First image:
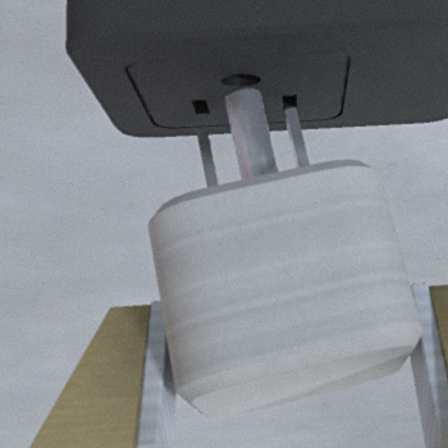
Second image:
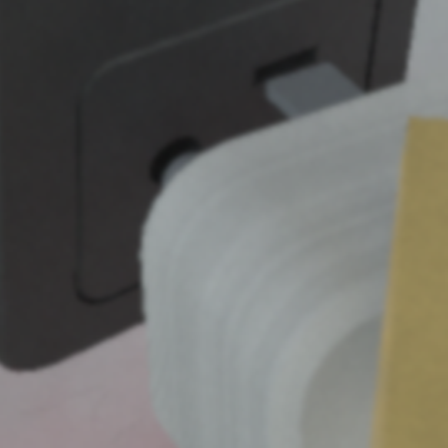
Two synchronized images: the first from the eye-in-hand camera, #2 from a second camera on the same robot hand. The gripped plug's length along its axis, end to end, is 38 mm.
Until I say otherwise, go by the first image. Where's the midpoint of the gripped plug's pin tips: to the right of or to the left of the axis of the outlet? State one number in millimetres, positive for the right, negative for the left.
0
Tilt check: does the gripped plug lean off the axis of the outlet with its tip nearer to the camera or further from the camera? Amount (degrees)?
6 deg further
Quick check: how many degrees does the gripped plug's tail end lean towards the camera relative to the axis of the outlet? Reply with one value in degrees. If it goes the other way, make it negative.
6
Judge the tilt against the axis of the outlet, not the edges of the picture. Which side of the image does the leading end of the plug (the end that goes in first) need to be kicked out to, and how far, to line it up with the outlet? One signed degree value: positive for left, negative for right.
-9°
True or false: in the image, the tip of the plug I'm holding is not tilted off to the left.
False
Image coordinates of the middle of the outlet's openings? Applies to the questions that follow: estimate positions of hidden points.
(243, 93)
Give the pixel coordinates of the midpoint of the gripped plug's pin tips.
(244, 110)
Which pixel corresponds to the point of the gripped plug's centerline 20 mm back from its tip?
(275, 249)
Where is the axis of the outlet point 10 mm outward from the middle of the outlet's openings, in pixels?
(246, 164)
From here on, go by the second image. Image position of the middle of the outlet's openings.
(232, 137)
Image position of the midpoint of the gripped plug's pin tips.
(245, 153)
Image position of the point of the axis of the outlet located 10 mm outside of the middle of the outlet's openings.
(296, 204)
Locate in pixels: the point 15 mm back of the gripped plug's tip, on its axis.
(332, 241)
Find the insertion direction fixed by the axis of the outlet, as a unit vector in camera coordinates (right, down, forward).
[-0.65, -0.52, 0.55]
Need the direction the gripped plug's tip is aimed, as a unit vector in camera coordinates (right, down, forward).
[-0.60, -0.41, 0.69]
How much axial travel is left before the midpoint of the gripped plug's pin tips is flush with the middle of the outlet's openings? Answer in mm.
2 mm
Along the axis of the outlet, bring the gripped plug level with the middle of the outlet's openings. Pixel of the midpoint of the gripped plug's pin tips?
(231, 137)
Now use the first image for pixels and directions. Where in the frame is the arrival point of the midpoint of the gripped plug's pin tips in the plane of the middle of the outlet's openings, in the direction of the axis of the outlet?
(244, 93)
